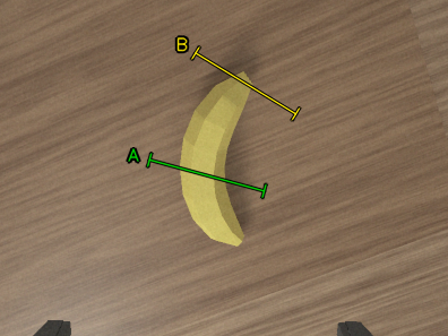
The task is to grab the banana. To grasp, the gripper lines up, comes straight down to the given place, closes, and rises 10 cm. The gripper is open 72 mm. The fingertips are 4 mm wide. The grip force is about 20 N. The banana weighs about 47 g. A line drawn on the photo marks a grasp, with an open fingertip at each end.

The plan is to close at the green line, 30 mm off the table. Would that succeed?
No.
